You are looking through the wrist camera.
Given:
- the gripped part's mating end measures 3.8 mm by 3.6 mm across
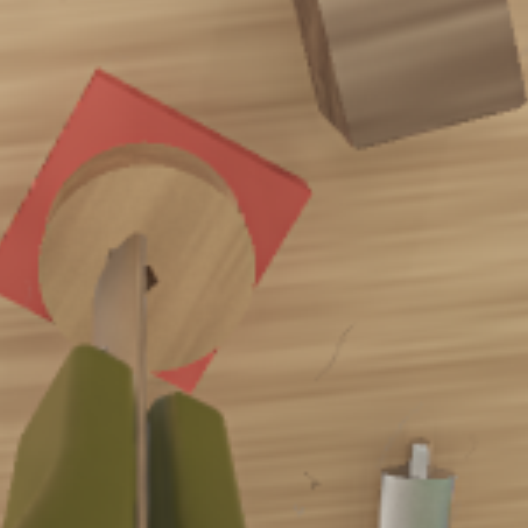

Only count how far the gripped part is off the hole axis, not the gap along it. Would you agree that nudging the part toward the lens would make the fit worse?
Yes

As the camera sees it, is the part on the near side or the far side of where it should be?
the near side

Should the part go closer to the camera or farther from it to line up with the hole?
Farther

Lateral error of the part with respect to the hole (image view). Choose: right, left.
Left

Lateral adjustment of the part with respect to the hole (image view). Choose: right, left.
Right
